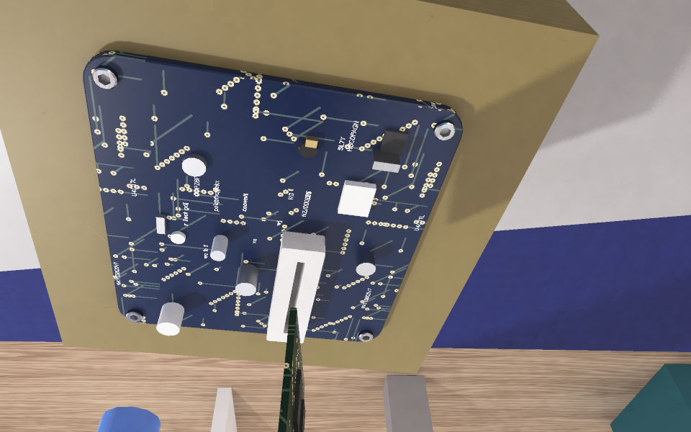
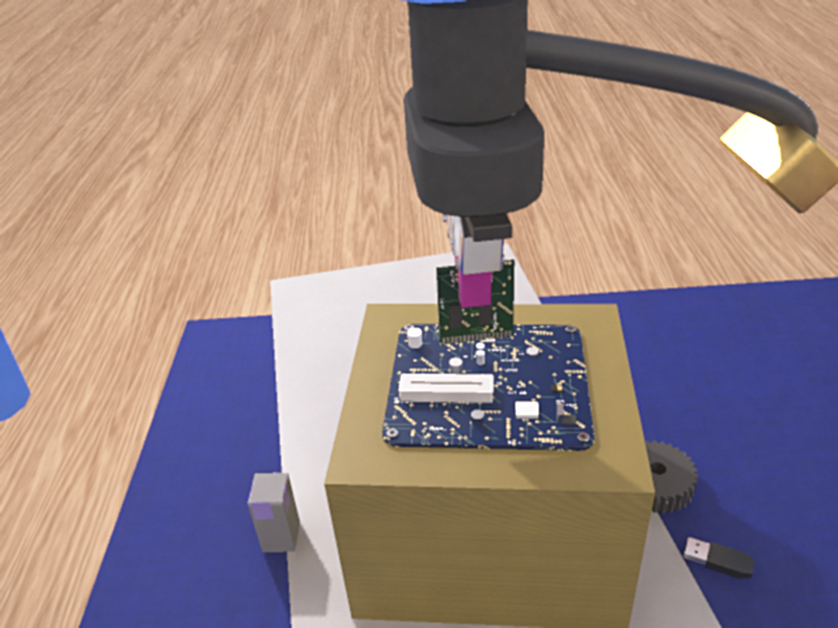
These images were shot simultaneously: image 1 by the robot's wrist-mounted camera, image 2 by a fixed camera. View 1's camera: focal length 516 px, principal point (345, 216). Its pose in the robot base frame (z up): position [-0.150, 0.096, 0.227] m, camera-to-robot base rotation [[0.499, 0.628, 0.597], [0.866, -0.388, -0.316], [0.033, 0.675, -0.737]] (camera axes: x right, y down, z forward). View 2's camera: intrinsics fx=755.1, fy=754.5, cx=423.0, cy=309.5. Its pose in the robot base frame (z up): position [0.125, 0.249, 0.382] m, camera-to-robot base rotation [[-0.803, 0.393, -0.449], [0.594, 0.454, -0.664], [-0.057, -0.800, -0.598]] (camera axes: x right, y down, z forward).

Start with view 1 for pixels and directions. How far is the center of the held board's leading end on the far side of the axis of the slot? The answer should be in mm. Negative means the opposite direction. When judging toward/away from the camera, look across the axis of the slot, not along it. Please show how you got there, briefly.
View 1: leading end at (298, 350), slot at (293, 300)
View 2: leading end at (476, 340), slot at (446, 382)
Let g be the gap along the axis, d the offset away from view 1's camera, and s the offset to the right in view 1
s ≈ 2.0 mm
In view 1 it looks 12.7 mm out along the axis: 0.79 g + 0.62 d = 12.7
In view 2 it looks 15.7 mm across the axis (right is positive): -1.0 d + 0.01 s = 15.7
Solving: g = 28.4 mm, d = -15.7 mm
Final answer: -15.7

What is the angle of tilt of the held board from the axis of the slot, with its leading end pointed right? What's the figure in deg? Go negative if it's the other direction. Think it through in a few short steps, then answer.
Leading end at (298, 350)
20 mm back along its center line: (292, 424)
If it were straight, that would be at (295, 424)
The difference has a component of 2.9 px left
At about 4.33 px/mm, that's 2.9 / 4.33 = 0.7 mm
Its tail end leans asin(0.7 / 20) = 2° that way, so its leading end points right
Final answer: 2

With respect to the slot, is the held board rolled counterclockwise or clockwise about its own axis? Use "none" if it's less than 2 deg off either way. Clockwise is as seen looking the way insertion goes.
counterclockwise

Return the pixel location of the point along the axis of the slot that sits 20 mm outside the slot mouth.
(290, 354)

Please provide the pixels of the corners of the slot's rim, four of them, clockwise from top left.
(297, 261), (305, 262), (290, 333), (283, 333)

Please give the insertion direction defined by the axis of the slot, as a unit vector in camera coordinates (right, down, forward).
[-0.03, -0.67, 0.74]

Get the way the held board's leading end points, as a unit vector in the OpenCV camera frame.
[0.00, -0.67, 0.74]

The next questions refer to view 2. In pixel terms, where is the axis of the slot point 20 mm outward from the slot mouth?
(444, 352)

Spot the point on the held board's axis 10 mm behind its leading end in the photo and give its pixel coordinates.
(476, 323)

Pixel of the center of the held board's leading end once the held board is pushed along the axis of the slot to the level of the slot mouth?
(477, 383)

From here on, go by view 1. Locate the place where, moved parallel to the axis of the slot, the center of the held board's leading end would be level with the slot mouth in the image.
(301, 268)

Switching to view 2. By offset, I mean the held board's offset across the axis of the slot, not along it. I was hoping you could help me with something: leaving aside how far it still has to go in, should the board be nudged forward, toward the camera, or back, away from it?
back

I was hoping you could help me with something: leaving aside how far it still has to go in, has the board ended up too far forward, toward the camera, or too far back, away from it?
forward

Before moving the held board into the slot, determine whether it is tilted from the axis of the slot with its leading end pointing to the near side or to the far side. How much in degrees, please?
2 deg to the near side

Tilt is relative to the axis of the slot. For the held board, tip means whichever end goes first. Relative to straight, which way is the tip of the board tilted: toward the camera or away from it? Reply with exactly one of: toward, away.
toward
